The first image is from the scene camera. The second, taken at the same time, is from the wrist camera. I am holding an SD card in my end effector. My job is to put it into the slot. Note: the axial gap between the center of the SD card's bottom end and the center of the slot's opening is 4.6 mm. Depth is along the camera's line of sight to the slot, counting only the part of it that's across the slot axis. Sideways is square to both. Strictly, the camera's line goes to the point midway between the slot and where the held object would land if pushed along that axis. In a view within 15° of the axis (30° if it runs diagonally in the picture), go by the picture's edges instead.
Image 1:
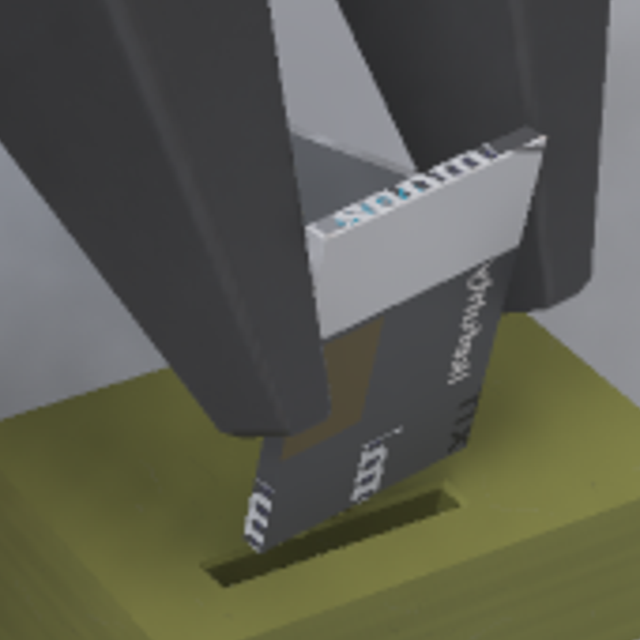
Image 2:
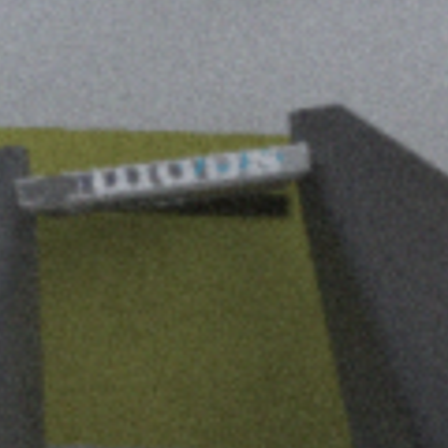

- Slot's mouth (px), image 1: (336, 532)
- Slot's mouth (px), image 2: (171, 202)
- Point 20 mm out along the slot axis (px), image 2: (171, 192)
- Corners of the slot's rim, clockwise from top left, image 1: (206, 565), (443, 483), (462, 501), (224, 584)
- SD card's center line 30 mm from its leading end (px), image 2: (162, 176)
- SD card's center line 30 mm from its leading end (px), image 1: (424, 200)
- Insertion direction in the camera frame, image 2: [0.04, 0.15, 0.99]
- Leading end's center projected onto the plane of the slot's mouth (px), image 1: (346, 534)
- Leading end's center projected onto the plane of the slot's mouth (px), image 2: (165, 196)
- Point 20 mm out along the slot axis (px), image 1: (378, 347)
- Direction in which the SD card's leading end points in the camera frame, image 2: [0.04, 0.15, 0.99]
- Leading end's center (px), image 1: (356, 493)
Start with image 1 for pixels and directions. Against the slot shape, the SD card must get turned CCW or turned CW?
CW
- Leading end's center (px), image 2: (165, 194)
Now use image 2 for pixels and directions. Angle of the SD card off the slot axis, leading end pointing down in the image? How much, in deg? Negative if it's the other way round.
0
